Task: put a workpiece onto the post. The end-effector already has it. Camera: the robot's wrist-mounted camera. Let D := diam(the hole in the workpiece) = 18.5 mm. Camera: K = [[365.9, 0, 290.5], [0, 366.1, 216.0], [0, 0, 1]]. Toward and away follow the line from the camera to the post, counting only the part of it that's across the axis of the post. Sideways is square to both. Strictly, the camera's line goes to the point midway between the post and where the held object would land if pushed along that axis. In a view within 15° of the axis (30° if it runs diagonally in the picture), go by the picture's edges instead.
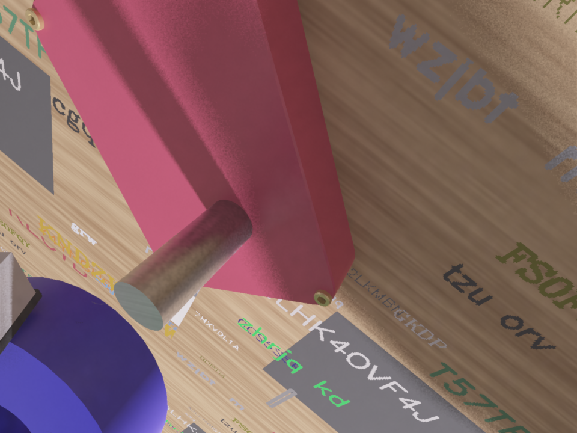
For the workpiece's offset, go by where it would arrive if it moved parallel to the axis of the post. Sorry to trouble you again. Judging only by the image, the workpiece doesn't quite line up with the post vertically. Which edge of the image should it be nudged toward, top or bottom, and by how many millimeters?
Top, 0.7 mm
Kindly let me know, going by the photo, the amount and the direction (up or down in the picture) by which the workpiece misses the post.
Down, 0.7 mm
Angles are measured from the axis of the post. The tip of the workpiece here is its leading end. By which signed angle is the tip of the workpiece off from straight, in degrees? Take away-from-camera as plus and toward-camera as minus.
+22°
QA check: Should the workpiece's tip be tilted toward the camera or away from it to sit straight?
The tip should be tilted 22° toward the camera.
